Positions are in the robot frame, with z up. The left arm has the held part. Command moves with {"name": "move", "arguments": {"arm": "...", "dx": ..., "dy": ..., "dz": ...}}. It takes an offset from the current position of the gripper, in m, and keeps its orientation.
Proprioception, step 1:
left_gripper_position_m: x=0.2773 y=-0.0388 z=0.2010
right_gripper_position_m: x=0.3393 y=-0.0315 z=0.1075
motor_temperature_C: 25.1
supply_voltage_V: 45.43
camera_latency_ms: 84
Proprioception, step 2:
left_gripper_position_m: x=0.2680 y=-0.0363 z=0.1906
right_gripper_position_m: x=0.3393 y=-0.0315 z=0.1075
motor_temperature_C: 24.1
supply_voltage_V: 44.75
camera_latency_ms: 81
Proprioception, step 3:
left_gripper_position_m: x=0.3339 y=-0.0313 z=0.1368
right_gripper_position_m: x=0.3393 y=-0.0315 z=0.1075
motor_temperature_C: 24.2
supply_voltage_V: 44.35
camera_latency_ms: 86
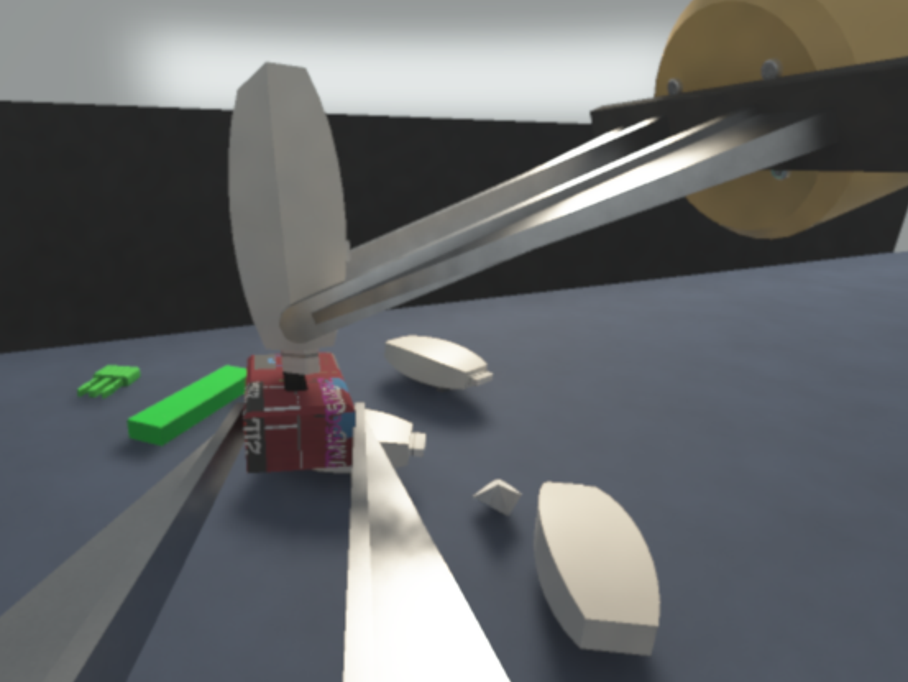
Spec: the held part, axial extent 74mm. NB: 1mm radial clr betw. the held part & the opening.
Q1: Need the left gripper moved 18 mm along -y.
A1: {"name": "move", "arguments": {"arm": "left", "dx": 0.0000, "dy": -0.0180, "dz": 0.0000}}
